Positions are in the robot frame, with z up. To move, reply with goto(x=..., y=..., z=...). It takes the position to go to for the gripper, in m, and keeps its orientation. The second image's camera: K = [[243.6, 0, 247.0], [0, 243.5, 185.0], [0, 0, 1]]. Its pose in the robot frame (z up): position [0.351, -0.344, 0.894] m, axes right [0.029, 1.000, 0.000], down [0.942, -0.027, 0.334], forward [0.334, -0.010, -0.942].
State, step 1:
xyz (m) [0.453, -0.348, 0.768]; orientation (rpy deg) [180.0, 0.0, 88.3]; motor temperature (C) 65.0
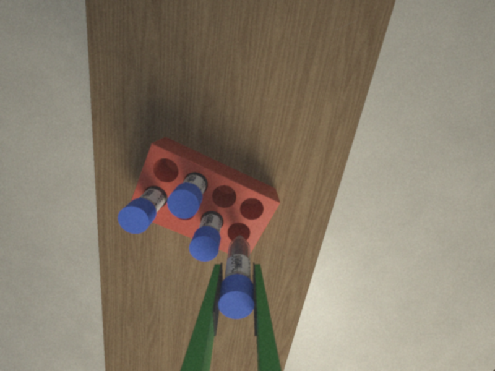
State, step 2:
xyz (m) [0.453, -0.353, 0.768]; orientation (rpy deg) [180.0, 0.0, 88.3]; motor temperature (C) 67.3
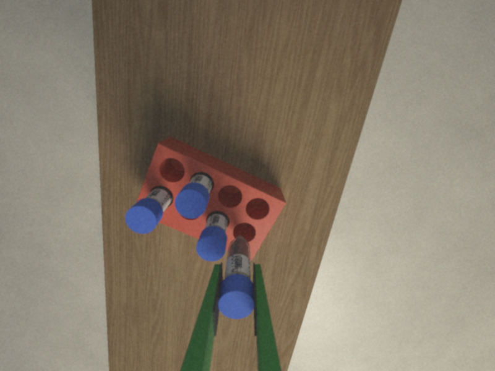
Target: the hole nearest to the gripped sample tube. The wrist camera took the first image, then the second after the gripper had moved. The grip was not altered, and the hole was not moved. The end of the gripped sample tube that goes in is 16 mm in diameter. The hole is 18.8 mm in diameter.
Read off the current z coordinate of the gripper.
0.768
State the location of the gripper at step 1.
[0.453, -0.348, 0.768]
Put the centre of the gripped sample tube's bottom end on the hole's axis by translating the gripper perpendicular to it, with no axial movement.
goto(x=0.451, y=-0.349, z=0.768)
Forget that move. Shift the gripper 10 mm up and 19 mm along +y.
goto(x=0.453, y=-0.334, z=0.778)
